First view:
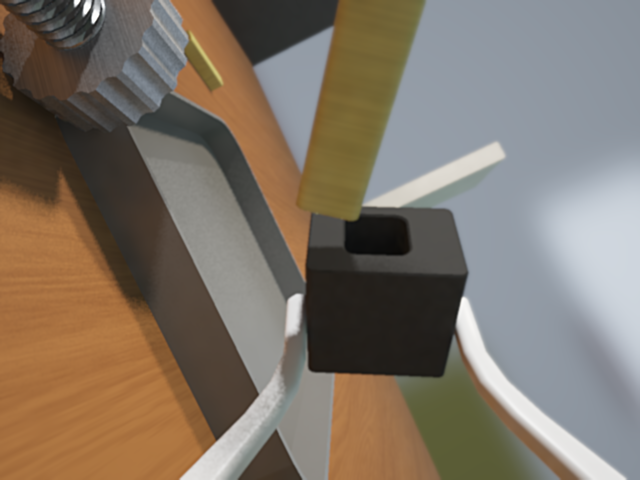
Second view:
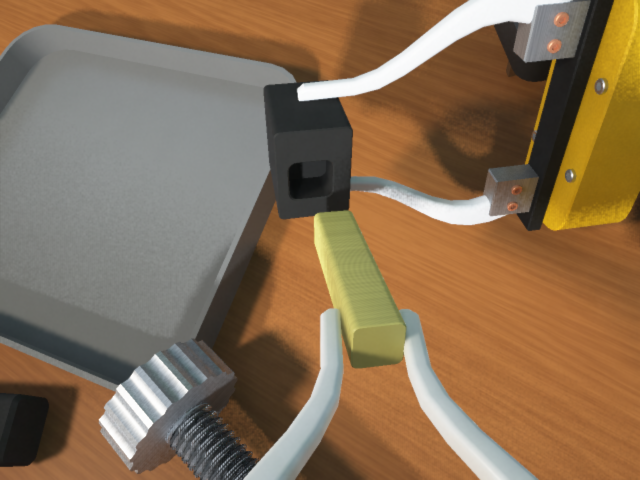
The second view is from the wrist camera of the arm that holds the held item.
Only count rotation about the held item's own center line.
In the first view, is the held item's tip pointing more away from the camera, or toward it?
Away

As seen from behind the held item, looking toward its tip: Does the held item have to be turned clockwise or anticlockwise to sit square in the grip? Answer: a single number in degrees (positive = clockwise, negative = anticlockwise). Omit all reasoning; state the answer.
1
